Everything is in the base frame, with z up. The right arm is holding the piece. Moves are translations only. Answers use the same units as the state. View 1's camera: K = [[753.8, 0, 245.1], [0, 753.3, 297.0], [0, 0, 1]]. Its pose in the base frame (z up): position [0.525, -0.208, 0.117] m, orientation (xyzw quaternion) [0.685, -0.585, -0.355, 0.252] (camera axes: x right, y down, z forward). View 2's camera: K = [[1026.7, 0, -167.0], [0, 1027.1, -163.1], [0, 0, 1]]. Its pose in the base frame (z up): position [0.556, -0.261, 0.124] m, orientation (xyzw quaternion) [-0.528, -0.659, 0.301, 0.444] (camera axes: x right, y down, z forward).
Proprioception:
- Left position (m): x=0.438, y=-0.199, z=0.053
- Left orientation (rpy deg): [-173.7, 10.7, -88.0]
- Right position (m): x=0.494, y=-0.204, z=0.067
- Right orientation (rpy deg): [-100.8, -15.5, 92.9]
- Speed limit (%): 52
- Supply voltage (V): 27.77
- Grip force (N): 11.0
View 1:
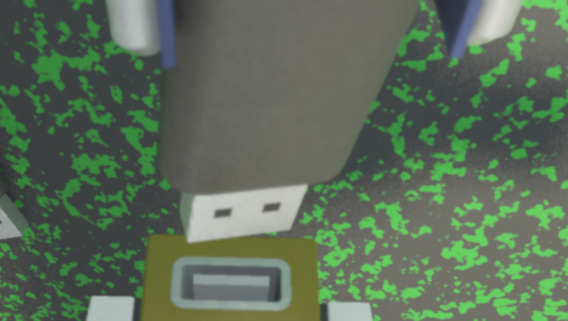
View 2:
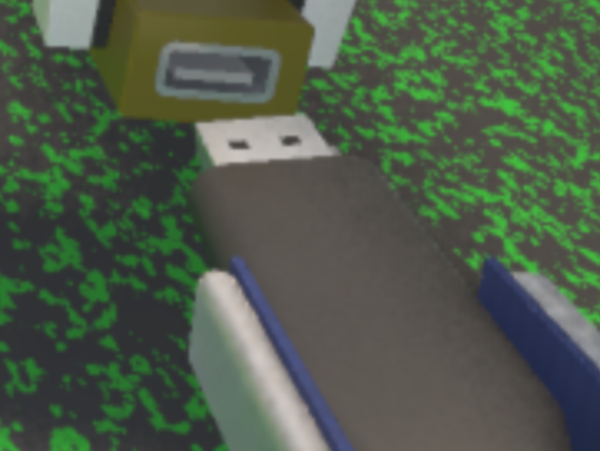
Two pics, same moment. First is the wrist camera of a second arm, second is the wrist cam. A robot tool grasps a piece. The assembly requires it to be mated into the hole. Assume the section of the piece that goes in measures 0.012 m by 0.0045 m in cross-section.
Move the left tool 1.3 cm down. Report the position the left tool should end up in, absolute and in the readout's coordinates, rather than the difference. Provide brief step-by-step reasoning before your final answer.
Now at x=0.438, y=-0.199, z=0.053
Move by x=0.000, y=0.000, z=-0.013
x: 0.438 + 0.000 = 0.438
y: -0.199 + 0.000 = -0.199
z: 0.053 - 0.013 = 0.040
=> x=0.438, y=-0.199, z=0.040

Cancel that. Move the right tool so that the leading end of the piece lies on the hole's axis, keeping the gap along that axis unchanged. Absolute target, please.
x=0.494, y=-0.204, z=0.068
